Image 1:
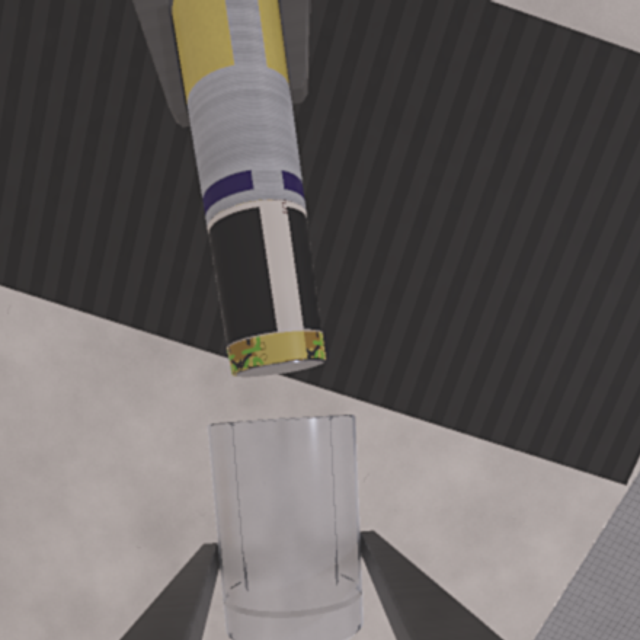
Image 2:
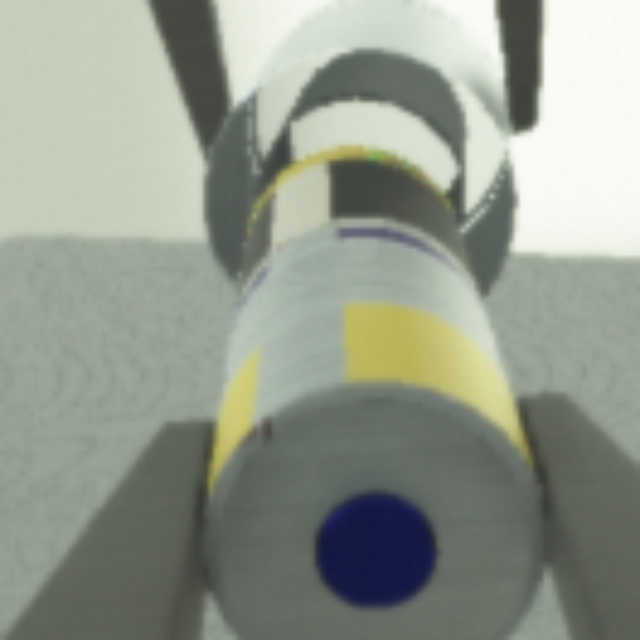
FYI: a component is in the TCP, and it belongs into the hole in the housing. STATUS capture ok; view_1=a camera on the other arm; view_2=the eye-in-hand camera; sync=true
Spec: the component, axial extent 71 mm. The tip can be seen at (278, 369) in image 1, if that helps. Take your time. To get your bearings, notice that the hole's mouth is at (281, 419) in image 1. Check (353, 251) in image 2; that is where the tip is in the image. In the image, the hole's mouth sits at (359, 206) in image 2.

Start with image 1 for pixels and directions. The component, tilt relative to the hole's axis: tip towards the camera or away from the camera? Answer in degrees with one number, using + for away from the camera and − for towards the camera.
0
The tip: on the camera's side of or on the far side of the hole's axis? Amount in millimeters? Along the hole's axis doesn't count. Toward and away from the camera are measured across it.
2 mm to the far side
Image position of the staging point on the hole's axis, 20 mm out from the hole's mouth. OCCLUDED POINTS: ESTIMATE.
(275, 324)
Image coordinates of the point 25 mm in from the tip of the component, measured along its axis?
(261, 249)
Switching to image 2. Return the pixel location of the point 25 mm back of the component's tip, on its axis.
(359, 326)
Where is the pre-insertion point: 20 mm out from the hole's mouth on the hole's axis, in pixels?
(345, 257)
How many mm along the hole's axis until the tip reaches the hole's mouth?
11 mm
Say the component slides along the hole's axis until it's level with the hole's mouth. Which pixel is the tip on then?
(360, 223)
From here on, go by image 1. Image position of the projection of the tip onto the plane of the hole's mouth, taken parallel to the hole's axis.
(282, 419)
